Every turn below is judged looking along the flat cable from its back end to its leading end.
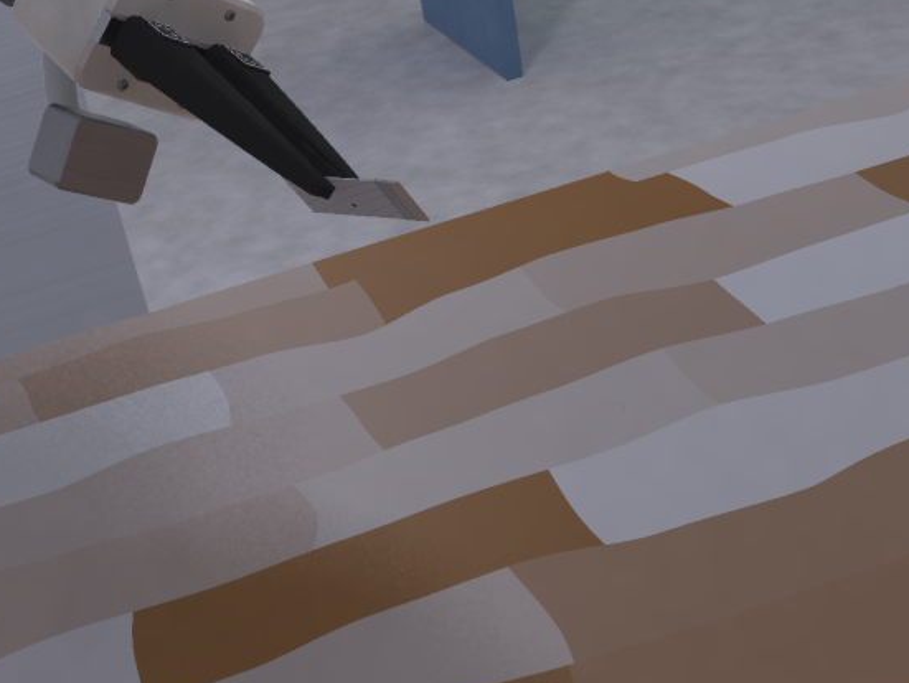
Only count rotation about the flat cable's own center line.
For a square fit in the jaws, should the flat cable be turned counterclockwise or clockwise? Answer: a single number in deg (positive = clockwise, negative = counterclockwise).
25
